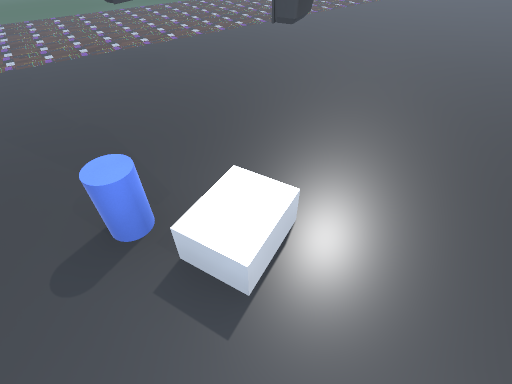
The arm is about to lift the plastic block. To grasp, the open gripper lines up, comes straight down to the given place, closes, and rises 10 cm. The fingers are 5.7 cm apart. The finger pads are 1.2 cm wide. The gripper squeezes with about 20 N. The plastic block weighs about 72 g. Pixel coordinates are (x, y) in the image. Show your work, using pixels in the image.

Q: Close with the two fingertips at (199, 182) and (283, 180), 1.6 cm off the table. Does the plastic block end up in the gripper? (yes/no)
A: Way in: clear.
The fingers overlap it by 1.2 cm from their tips.
They meet a corner or a slope.
That's too steep for friction to hold.
Answer: no
